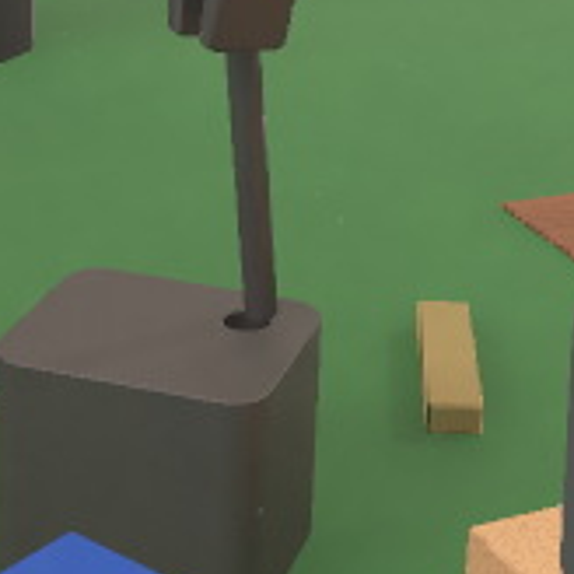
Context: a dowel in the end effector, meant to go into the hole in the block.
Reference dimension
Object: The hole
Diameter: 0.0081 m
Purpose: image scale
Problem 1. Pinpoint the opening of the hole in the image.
(246, 320)

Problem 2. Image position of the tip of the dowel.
(261, 311)

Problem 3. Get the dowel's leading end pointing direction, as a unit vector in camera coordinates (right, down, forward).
[0.05, 0.90, 0.43]

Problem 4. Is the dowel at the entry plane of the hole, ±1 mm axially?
Yes

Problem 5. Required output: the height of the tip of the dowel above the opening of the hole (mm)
1 mm

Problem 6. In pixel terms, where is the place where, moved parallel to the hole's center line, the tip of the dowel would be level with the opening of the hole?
(261, 314)

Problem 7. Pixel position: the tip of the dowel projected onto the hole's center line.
(246, 317)

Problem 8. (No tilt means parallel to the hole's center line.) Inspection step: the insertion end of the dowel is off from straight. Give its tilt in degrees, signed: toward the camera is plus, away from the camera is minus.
-7°

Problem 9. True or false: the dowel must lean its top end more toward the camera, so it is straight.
False

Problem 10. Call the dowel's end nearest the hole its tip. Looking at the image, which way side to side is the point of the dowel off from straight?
Right

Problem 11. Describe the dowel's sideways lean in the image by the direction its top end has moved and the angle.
Left, 5°

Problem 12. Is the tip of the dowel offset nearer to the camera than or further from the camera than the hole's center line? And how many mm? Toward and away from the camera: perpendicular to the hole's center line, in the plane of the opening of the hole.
Further, 2 mm

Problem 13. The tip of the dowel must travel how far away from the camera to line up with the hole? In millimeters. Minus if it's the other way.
-2

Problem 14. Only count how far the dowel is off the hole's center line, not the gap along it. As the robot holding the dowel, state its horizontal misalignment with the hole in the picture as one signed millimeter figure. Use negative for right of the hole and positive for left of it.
-3 mm

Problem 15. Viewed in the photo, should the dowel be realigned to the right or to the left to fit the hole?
Left
